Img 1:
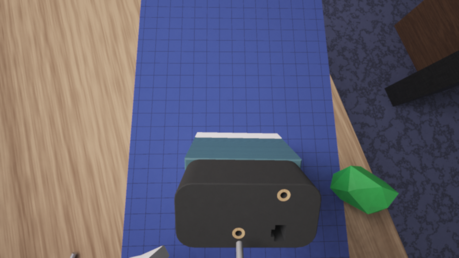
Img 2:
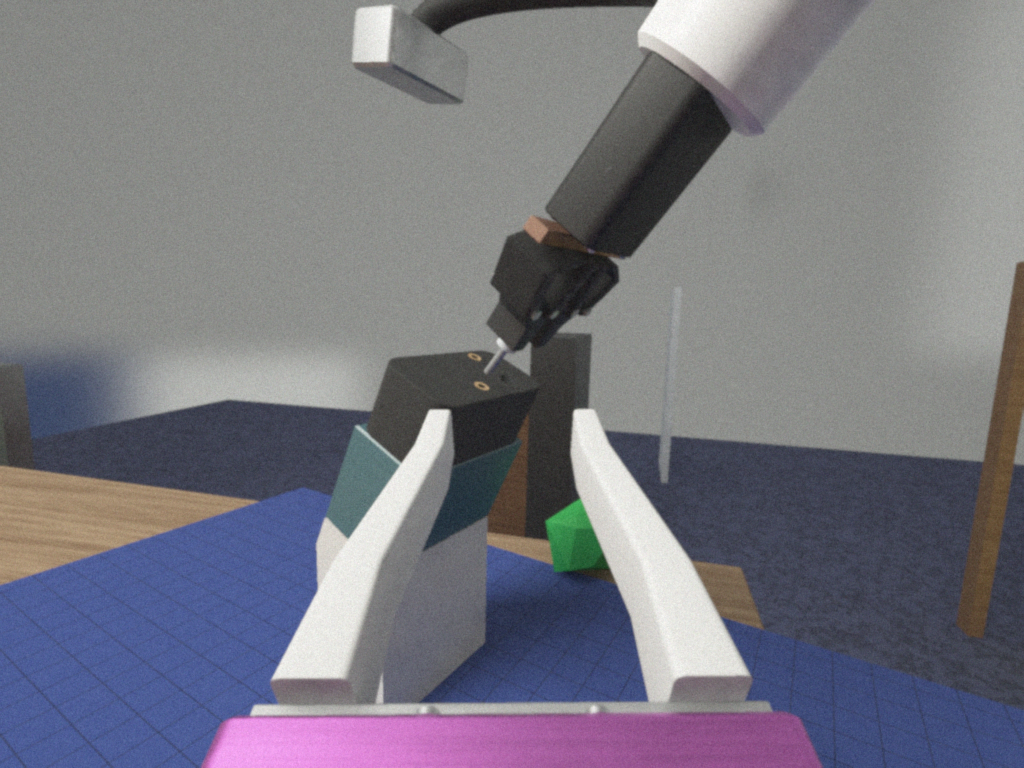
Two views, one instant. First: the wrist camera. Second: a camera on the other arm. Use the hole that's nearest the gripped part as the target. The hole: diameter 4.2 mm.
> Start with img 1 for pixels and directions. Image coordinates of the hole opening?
(238, 233)

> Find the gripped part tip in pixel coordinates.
(239, 242)

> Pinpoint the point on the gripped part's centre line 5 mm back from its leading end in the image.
(239, 250)

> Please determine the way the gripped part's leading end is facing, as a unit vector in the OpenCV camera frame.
[0.00, -0.48, 0.88]

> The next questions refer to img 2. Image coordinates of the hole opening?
(481, 386)

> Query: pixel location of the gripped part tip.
(487, 373)

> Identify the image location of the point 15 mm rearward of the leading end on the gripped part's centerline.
(503, 351)

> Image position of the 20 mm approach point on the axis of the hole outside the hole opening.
(496, 350)

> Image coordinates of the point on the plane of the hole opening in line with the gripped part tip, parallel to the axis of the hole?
(481, 386)

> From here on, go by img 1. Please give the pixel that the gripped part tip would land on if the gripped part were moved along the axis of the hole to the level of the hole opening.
(238, 233)

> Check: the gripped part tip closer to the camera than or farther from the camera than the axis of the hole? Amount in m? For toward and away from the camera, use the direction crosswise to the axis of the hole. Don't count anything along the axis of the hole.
0.0000 m

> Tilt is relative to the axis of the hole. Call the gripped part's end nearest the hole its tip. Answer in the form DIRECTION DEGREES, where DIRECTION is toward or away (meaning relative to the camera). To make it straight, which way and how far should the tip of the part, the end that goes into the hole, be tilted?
away 14

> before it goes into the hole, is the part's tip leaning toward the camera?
yes
